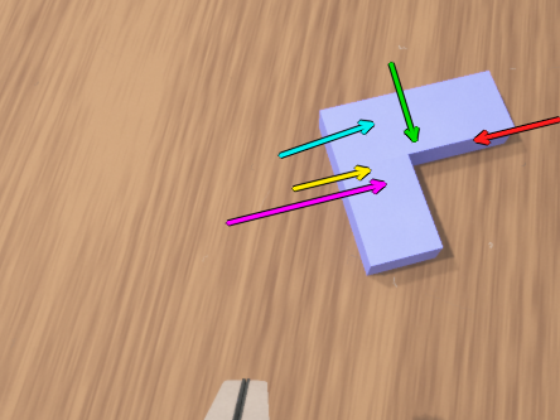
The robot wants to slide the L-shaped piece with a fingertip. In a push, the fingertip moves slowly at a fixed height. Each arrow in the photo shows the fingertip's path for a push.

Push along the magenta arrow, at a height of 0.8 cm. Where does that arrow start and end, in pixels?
From [228, 222] to [383, 184]

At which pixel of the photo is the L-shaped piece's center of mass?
[404, 156]

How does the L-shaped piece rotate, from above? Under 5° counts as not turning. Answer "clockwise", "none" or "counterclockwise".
counterclockwise
